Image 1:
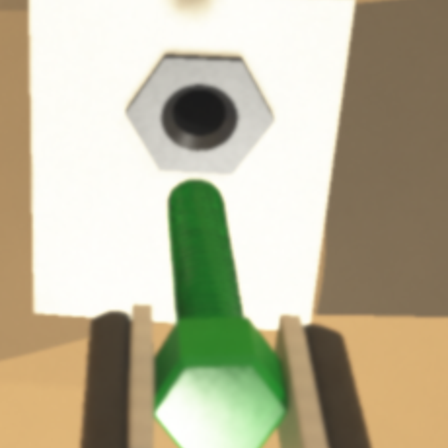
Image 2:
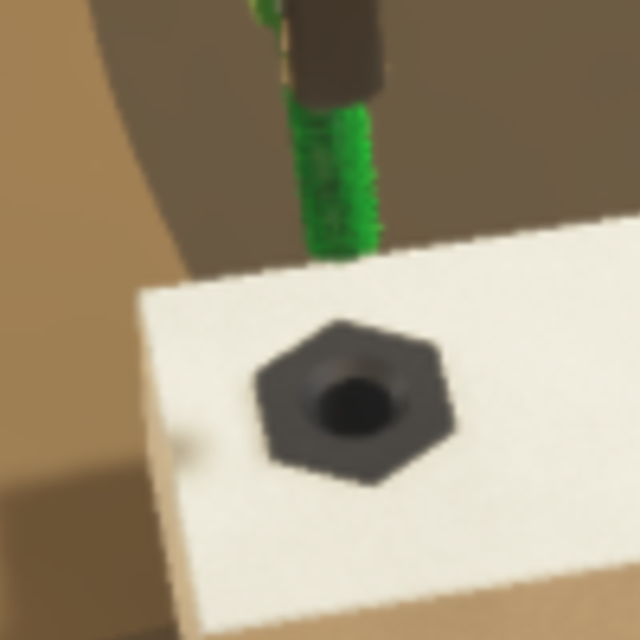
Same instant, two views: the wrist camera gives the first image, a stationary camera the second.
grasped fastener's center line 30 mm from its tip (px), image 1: [218, 398]
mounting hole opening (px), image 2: [354, 396]
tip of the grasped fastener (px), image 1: [195, 202]
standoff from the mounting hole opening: 19.1 mm
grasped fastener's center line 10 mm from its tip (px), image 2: [331, 145]
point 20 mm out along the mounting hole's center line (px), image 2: [349, 224]
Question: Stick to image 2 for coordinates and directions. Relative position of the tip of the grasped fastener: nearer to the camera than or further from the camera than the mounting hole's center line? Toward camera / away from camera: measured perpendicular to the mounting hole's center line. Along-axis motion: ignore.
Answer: nearer
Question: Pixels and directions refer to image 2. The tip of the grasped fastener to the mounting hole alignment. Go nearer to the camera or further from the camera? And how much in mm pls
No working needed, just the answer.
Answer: further, 0.7 mm
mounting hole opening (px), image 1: [199, 118]
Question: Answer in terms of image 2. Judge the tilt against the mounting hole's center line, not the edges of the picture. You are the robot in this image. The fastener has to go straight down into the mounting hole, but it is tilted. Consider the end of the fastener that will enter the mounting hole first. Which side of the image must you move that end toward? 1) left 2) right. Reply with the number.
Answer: 1
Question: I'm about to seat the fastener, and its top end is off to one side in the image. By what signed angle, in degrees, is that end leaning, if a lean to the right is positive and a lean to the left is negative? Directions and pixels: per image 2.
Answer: -4°
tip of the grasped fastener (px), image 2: [342, 239]
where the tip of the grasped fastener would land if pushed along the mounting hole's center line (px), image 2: [348, 403]
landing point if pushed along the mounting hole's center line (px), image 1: [194, 113]
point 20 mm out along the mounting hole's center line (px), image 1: [200, 213]
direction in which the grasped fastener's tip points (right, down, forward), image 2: [0.02, 0.79, 0.61]
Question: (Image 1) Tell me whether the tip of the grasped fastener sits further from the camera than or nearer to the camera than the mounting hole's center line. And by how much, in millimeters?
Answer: nearer, 0.7 mm
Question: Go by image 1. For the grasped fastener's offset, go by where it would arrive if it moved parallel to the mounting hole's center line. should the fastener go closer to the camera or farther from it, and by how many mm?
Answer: farther from the camera, 0.7 mm
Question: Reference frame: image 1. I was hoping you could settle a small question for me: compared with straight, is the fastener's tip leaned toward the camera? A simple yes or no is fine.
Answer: No
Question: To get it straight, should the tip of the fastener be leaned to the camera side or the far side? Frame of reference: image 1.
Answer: Lean it 3° to the camera side.
